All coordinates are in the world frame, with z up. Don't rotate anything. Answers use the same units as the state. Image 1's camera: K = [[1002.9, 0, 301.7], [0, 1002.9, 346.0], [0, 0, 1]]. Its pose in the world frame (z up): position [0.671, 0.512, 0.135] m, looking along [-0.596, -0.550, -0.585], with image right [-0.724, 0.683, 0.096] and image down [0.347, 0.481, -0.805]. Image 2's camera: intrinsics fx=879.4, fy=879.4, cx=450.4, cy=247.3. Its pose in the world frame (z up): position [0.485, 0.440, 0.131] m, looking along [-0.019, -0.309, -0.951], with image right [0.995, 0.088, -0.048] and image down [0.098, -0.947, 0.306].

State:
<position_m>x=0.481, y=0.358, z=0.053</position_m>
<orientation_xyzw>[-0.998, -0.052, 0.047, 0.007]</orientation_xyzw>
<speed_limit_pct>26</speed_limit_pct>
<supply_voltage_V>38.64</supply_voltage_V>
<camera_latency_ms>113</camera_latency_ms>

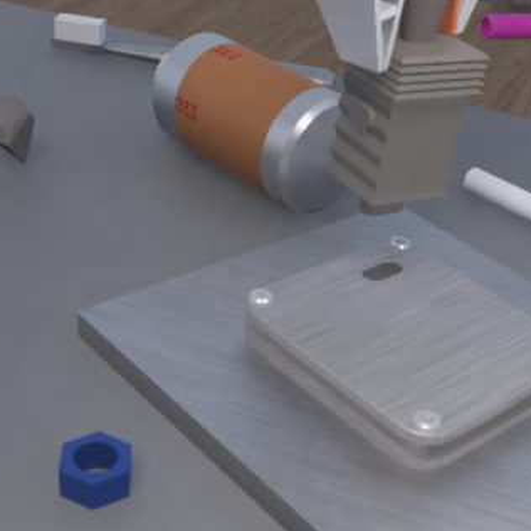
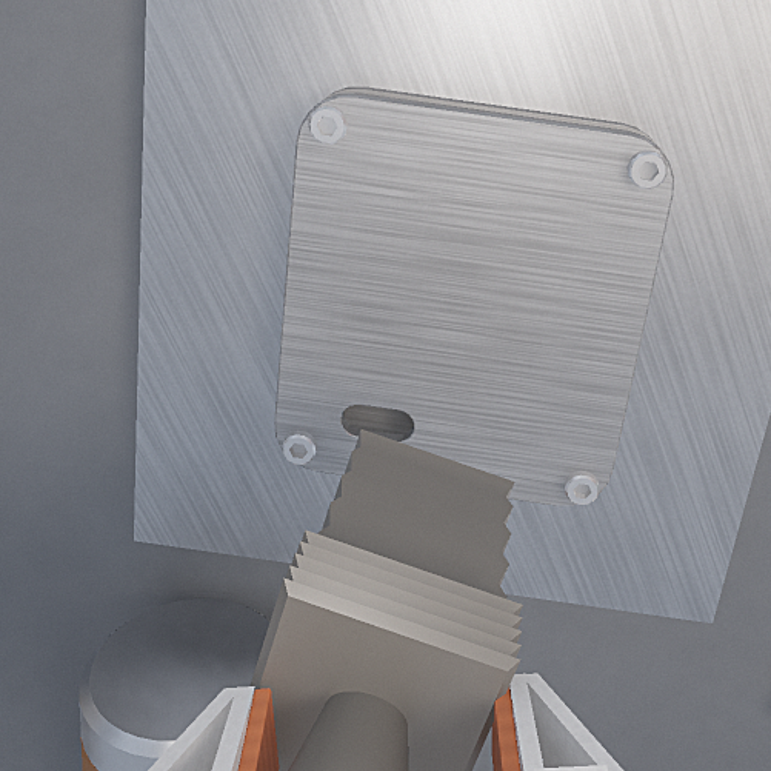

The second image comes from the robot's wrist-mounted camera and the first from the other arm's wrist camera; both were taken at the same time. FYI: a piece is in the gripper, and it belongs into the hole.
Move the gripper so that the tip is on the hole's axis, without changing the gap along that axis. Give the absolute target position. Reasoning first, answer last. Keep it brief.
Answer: Now at x=0.481, y=0.358, z=0.053
Move by x=-0.010, y=-0.004, z=0.000
x: 0.481 - 0.010 = 0.471
y: 0.358 - 0.004 = 0.354
z: 0.053 + 0.000 = 0.053
So: x=0.471, y=0.354, z=0.053
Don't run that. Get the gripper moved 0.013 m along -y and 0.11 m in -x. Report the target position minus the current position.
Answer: x=-0.110, y=-0.013, z=0.000
